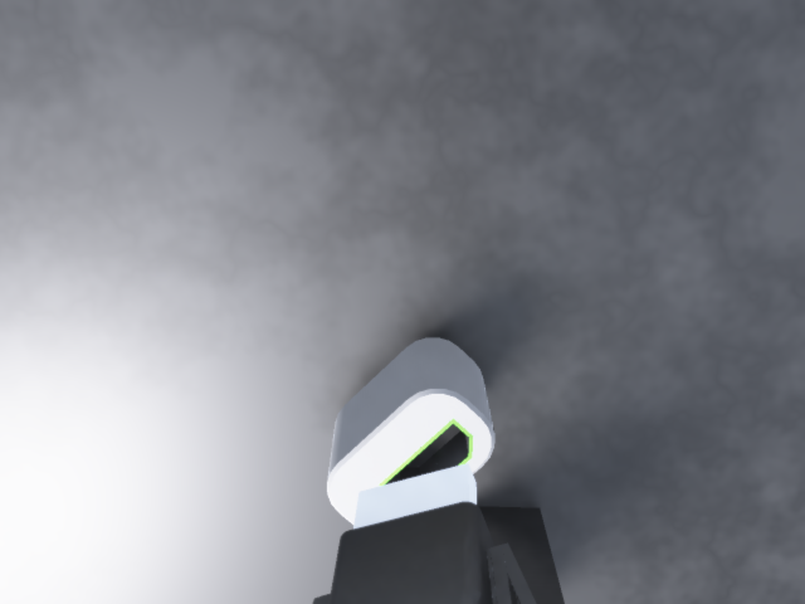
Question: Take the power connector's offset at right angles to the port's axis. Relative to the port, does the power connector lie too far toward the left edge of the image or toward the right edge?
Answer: It lies too far toward the left edge.

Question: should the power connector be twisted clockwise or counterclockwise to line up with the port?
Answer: counterclockwise

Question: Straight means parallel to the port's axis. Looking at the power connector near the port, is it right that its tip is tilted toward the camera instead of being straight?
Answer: Yes

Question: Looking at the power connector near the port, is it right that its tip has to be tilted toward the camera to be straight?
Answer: No

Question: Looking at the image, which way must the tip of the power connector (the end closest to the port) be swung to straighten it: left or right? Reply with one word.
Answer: left

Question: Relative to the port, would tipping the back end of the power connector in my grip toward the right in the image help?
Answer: Yes

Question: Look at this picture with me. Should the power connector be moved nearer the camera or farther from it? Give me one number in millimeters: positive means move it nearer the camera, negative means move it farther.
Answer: -16 mm

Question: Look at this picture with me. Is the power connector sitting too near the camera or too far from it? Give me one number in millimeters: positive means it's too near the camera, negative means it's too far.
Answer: +16 mm
